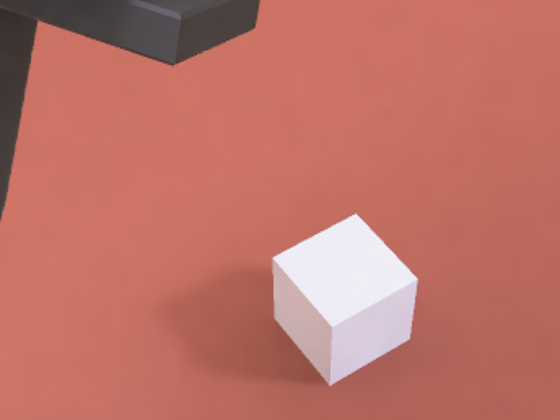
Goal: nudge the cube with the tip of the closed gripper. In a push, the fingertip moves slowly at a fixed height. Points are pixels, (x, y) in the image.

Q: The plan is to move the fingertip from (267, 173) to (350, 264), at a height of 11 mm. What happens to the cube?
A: It slides, and turns clockwise by about 30° (seen from above).
